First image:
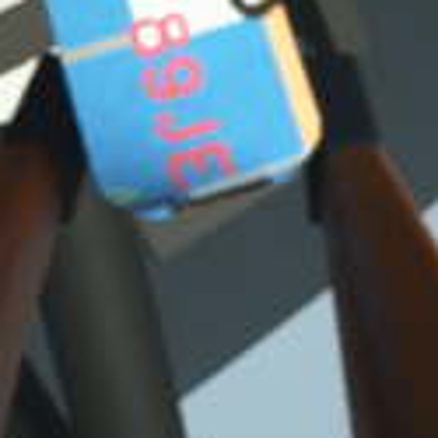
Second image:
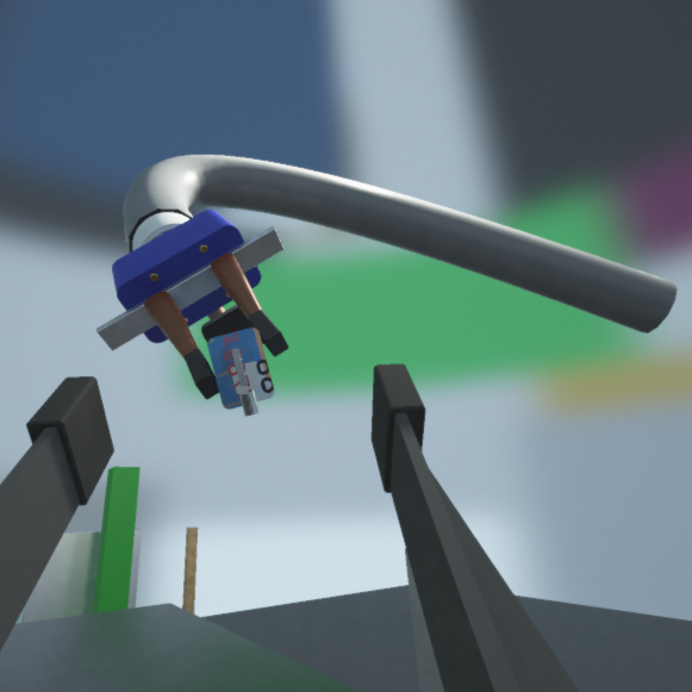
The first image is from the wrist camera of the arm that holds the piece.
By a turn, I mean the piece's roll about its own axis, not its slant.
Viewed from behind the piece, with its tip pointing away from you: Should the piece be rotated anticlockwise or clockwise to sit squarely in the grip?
Clockwise
